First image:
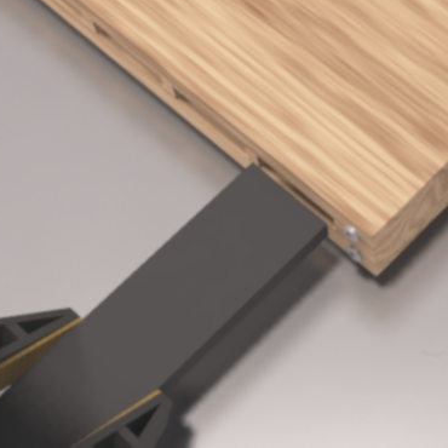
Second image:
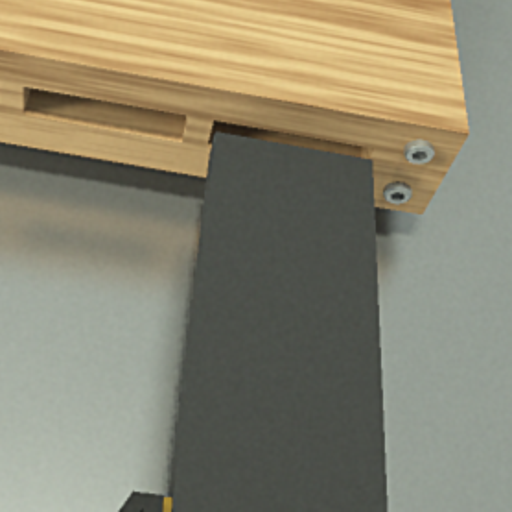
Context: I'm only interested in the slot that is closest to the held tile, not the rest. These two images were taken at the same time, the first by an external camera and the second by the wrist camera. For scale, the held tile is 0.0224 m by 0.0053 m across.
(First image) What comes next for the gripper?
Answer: It's lined up and straight, so slide it straight in.
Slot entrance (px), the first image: (295, 192)
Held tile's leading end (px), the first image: (290, 197)
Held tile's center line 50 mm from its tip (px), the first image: (117, 362)
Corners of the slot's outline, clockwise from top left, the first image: (256, 155), (333, 218), (335, 230), (259, 168)
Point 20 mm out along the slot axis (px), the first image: (229, 256)
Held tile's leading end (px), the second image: (290, 156)
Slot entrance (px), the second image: (289, 147)
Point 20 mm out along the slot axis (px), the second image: (285, 269)
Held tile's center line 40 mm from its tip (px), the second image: (279, 438)
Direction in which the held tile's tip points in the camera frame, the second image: [0.09, -0.71, 0.70]
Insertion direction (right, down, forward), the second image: [0.08, -0.71, 0.70]
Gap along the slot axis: 1.6 mm
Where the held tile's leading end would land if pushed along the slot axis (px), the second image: (290, 147)
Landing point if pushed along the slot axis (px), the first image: (296, 192)
